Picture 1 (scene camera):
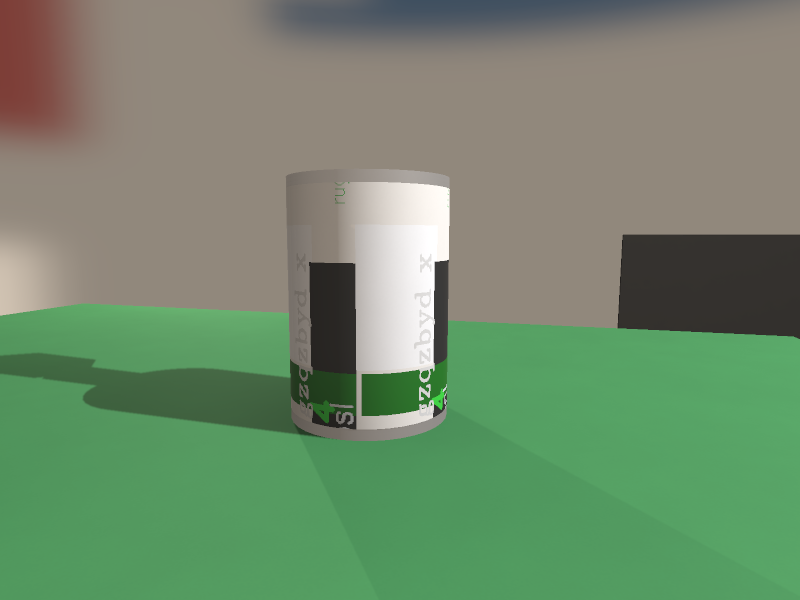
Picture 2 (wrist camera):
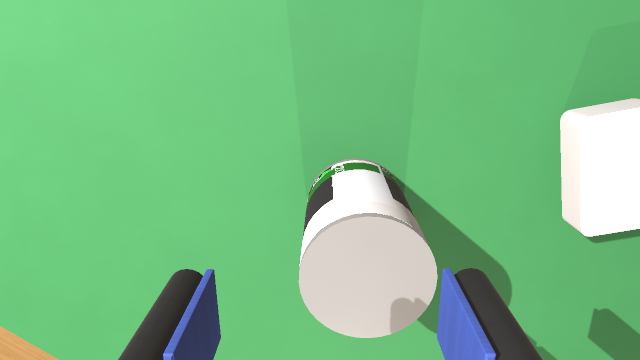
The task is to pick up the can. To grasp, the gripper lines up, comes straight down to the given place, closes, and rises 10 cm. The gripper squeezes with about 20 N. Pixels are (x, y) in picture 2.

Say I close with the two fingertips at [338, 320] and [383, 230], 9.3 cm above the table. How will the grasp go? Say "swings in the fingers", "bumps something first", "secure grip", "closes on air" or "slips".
bumps something first
